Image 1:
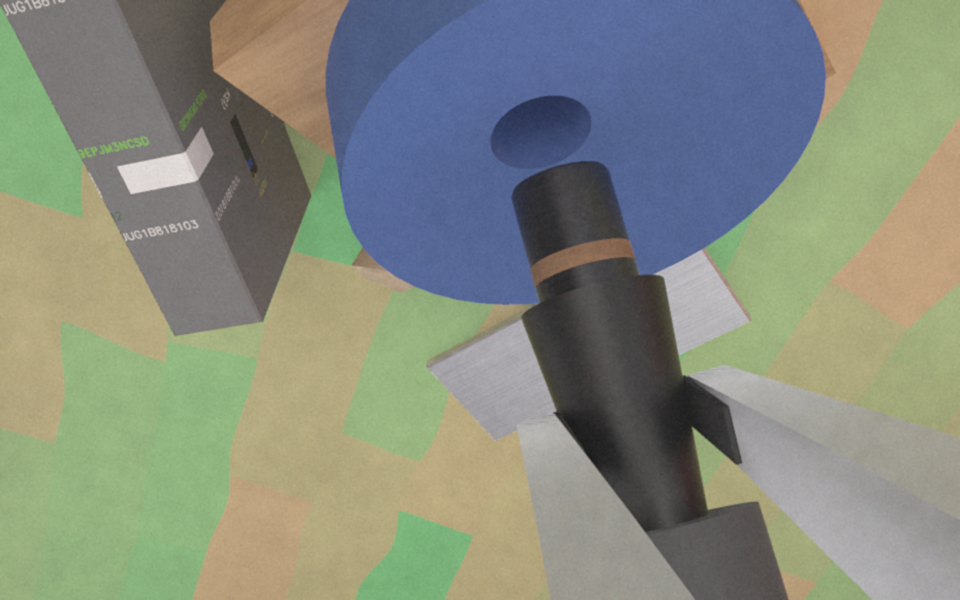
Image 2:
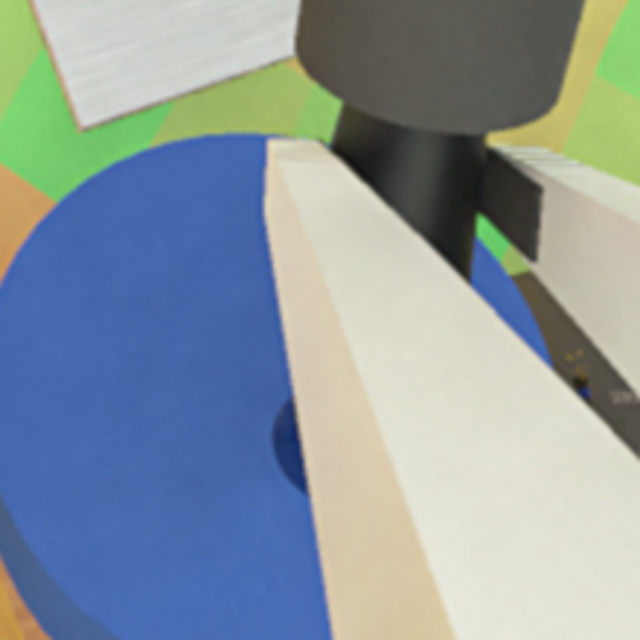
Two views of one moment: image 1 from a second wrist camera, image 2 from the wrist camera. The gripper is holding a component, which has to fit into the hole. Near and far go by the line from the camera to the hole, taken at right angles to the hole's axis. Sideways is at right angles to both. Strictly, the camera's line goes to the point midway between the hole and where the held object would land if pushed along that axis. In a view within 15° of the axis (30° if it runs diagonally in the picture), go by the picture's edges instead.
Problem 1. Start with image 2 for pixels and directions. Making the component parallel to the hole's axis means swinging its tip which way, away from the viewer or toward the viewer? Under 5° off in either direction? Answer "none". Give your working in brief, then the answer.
If it were straight, the component would be seen about 28° from end-on
It's seen about 46° from end-on
Its back end leans 46 - 28 = 18° away from the viewer, so its tip points toward the viewer
Final answer: away
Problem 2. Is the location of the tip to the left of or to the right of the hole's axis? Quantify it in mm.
right, 1.0 mm
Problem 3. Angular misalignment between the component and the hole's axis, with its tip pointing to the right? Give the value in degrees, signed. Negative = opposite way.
11
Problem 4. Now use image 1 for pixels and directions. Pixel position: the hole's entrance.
[541, 133]
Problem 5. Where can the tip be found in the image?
[558, 181]
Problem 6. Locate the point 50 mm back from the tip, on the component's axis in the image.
[632, 440]
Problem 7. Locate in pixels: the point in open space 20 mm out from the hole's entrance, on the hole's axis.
[565, 211]
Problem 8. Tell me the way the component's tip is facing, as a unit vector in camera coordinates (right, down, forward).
[-0.24, -0.95, 0.21]
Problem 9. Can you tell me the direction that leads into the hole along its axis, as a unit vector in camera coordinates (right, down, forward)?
[-0.20, -0.82, 0.54]
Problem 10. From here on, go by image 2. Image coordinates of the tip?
[351, 418]
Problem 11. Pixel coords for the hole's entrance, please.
[332, 443]
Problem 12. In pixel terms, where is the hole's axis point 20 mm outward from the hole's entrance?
[359, 390]
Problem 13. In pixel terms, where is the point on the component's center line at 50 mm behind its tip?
[406, 156]
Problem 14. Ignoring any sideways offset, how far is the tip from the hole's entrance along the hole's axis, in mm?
14.4 mm
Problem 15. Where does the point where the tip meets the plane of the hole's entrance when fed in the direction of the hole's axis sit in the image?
[332, 455]
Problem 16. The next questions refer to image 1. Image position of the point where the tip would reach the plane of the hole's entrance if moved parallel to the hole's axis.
[541, 126]
